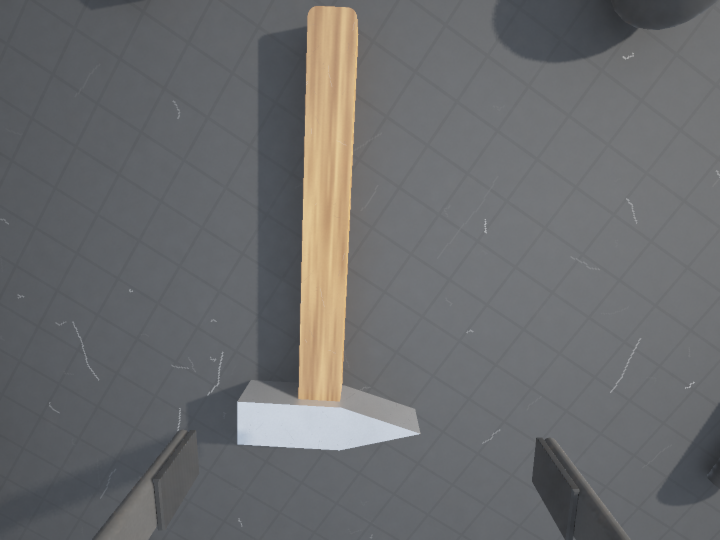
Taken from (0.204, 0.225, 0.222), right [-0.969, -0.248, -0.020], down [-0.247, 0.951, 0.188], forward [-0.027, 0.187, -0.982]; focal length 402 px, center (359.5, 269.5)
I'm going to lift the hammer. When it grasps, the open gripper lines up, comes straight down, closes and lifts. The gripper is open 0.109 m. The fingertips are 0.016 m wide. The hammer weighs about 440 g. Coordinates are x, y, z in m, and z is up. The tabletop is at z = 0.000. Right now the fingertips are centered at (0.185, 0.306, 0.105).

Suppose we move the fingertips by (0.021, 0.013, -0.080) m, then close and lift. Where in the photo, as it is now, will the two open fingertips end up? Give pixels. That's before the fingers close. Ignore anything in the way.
(218, 367) and (425, 371)

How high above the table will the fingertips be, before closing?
0.024 m

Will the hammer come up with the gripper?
No

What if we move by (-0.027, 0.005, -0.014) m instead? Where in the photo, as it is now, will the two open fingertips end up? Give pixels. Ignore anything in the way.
(283, 457) and (584, 464)

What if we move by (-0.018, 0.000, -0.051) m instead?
(283, 390) and (525, 394)

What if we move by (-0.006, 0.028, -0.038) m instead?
(236, 454) and (489, 460)
